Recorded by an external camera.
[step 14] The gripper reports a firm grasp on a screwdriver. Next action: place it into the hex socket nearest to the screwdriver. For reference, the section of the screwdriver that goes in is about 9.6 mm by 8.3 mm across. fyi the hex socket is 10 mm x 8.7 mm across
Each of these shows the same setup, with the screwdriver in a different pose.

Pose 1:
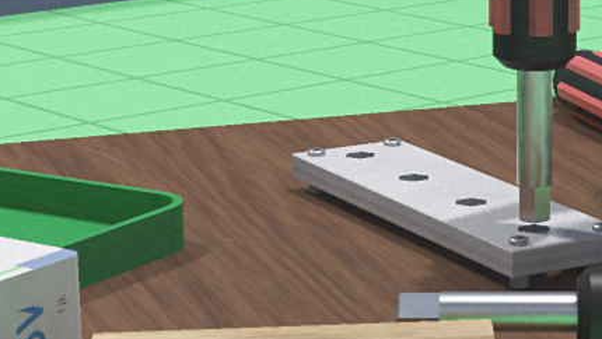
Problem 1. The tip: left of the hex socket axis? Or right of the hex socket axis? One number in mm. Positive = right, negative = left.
0

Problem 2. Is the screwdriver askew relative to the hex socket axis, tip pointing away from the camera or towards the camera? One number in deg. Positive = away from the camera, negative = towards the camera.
0

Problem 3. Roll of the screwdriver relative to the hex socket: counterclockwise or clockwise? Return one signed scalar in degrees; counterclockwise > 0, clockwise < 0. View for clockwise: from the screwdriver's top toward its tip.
0
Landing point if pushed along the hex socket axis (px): (534, 228)

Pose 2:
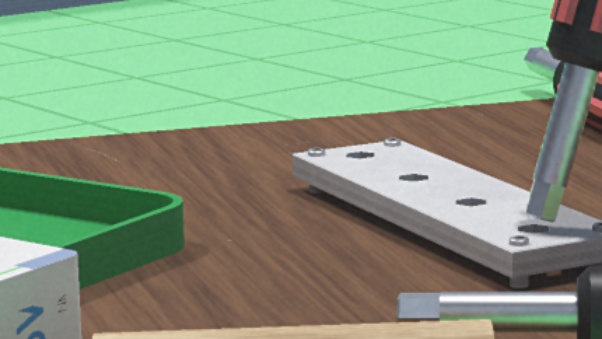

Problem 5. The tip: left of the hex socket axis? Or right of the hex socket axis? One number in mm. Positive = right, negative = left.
1

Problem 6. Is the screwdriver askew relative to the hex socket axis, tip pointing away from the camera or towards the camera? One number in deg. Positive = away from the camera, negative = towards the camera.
-10

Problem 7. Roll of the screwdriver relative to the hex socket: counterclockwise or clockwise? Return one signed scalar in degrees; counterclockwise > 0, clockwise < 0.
0
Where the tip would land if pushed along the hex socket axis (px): (539, 229)

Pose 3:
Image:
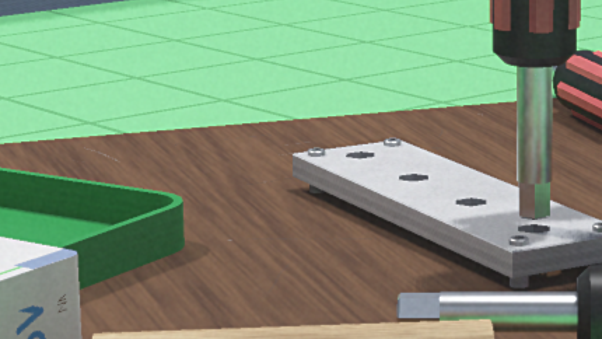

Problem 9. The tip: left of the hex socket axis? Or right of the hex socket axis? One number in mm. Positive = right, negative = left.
0

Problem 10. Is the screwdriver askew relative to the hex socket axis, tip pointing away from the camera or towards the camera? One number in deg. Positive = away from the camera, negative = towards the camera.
0

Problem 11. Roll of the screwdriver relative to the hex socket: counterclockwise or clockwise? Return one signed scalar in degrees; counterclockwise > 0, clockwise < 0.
0
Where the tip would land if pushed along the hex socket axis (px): (534, 228)

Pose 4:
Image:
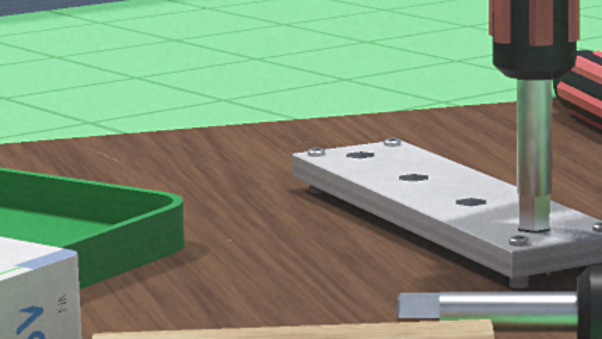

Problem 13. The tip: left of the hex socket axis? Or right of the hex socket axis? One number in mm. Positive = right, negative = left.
0

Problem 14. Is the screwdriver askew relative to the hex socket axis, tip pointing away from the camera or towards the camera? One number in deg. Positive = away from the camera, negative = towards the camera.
0

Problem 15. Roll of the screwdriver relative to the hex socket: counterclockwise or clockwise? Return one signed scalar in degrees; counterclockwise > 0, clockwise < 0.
0
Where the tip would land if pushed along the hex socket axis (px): (534, 228)

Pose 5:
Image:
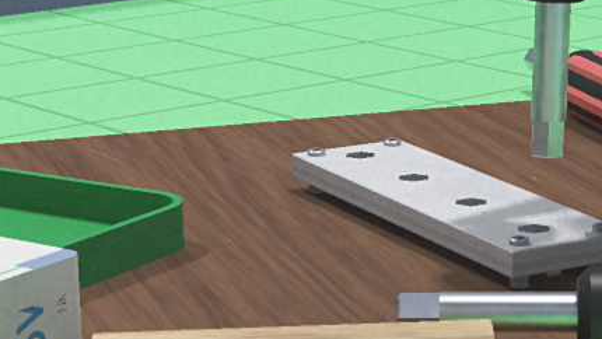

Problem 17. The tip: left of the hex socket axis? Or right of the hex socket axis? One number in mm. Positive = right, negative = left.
3

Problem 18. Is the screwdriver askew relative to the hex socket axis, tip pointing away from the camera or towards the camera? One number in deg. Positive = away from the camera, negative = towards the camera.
-2

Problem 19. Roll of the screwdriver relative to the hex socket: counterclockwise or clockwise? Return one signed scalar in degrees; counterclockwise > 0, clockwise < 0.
0
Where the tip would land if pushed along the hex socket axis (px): (546, 227)

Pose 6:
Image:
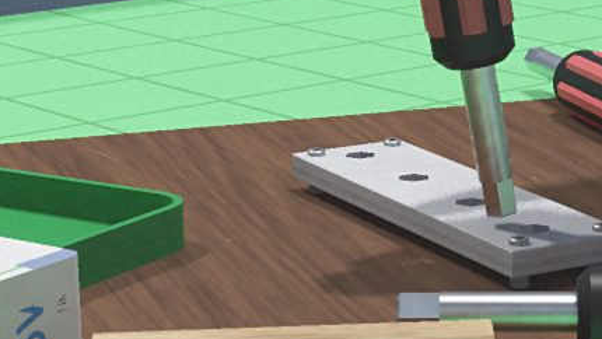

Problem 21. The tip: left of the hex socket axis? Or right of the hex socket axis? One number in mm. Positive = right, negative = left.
-9

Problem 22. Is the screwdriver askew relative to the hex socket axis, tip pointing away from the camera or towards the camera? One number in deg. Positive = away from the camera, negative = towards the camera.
1

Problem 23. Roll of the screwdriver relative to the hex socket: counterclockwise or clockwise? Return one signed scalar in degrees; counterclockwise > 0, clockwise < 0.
0
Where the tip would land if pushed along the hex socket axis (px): (502, 225)

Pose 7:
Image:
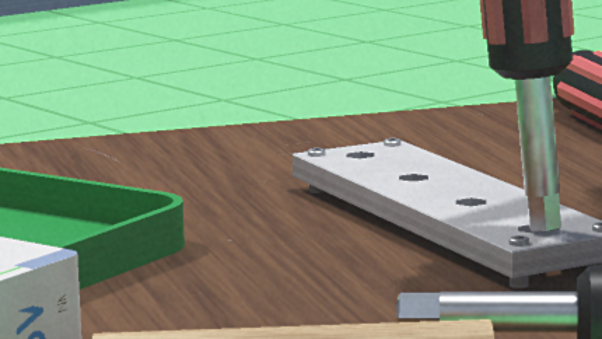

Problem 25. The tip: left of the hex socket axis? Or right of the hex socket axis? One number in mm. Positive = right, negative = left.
3

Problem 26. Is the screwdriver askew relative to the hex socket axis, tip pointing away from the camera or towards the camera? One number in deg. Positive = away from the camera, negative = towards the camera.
-2

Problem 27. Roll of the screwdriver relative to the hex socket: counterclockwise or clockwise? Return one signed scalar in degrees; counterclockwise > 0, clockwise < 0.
2
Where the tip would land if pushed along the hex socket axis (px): (545, 232)

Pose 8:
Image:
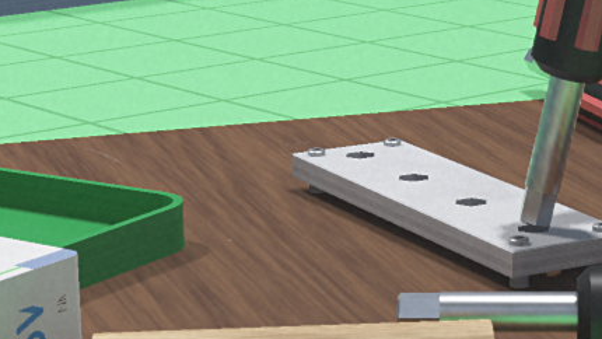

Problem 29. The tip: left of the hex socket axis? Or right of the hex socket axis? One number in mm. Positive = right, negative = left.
0

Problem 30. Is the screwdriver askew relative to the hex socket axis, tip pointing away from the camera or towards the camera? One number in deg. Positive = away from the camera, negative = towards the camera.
3

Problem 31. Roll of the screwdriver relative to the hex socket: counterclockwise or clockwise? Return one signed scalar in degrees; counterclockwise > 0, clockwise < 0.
2
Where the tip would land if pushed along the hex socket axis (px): (534, 228)
